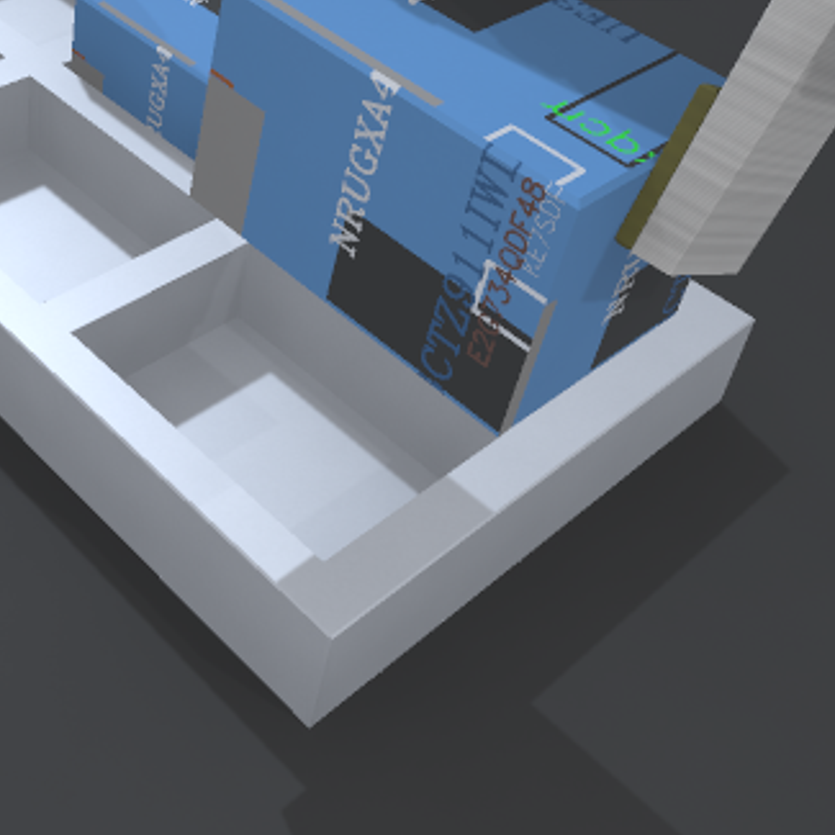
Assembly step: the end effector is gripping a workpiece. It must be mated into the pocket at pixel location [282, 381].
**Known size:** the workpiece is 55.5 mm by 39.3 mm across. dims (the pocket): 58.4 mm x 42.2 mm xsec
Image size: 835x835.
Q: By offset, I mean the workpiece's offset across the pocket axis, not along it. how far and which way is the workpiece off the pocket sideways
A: 16.7 mm right

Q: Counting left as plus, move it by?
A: 16.7 mm

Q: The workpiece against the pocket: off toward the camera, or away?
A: toward the camera

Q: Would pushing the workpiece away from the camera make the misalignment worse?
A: No

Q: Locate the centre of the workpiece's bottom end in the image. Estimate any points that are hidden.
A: (424, 257)

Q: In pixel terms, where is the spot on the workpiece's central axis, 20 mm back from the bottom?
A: (458, 141)

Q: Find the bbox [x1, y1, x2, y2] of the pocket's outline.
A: [70, 241, 504, 562]

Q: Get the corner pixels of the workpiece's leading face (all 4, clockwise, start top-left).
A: (196, 201), (371, 122), (665, 317), (495, 435)

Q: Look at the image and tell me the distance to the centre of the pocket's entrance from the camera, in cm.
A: 24.5 cm

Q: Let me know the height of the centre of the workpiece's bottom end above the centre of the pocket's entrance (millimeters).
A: 40.4

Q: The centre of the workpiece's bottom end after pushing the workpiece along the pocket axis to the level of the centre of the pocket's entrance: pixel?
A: (374, 458)
